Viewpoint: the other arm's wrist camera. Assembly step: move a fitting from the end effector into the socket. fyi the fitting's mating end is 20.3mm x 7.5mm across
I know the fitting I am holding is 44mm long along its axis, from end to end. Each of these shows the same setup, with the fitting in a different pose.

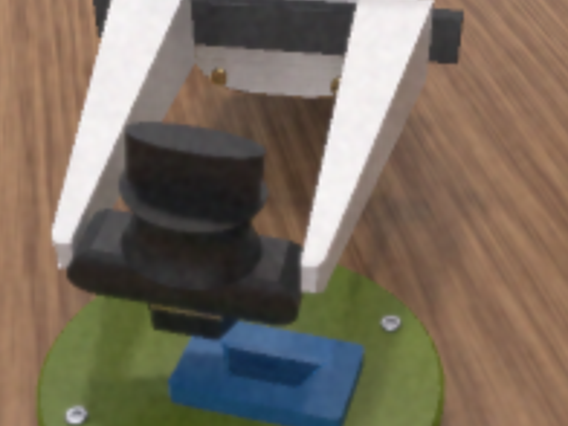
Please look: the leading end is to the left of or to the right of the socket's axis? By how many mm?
left, 15.4 mm
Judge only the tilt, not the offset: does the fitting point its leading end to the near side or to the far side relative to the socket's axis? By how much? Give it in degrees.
far side, 2.5°

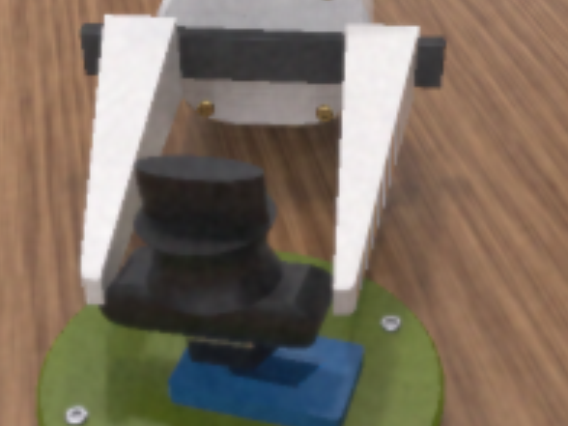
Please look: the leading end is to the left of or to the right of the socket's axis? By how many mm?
left, 8.2 mm
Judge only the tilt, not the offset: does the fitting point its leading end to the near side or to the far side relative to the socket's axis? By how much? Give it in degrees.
near side, 3.1°

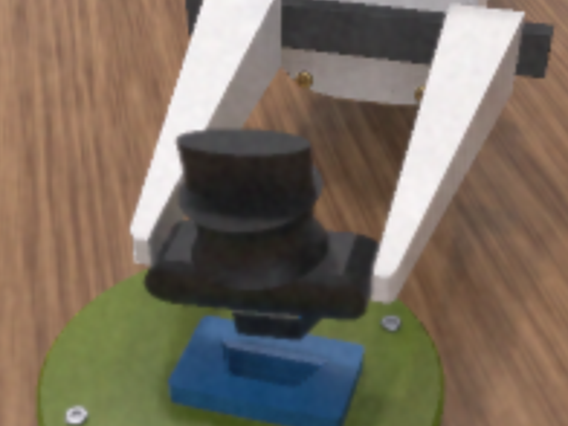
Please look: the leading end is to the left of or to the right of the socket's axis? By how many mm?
right, 1.4 mm
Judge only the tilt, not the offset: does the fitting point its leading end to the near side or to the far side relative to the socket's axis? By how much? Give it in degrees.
far side, 0.6°

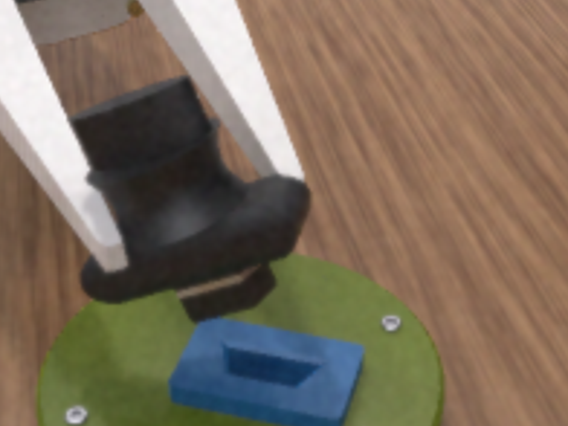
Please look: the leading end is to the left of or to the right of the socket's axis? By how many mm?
left, 7.4 mm
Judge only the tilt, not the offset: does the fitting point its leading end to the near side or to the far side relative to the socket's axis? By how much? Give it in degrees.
near side, 15.0°

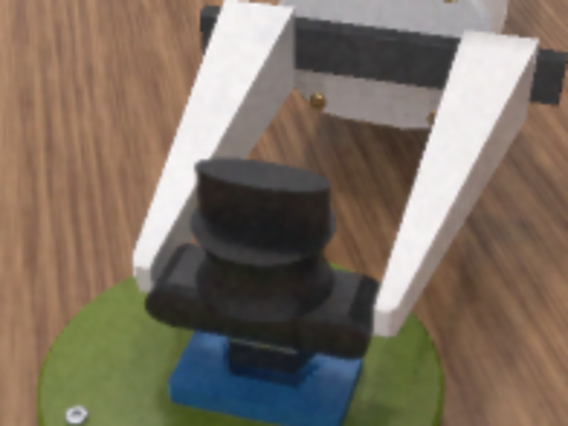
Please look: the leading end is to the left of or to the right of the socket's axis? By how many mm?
0.0 mm
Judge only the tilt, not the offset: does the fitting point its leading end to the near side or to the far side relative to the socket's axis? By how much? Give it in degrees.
0.0°

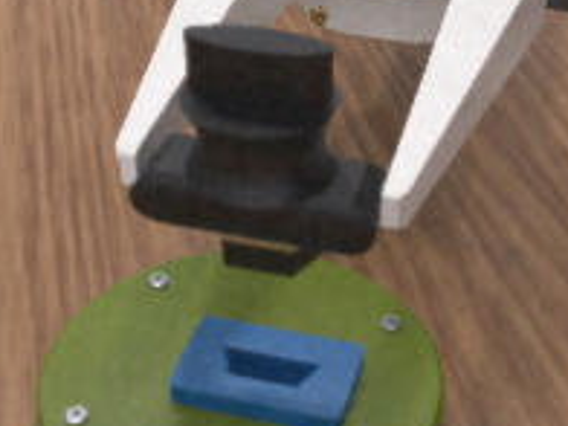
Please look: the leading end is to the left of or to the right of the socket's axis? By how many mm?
0.0 mm
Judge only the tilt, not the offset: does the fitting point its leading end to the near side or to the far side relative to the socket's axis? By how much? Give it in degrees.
far side, 0.1°
